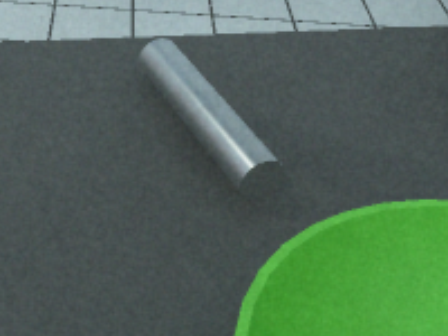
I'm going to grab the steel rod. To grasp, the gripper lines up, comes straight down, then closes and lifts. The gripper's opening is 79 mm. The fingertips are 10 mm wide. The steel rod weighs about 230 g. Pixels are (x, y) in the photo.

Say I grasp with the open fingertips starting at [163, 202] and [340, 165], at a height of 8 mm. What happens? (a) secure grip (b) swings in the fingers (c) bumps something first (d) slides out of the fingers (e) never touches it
a
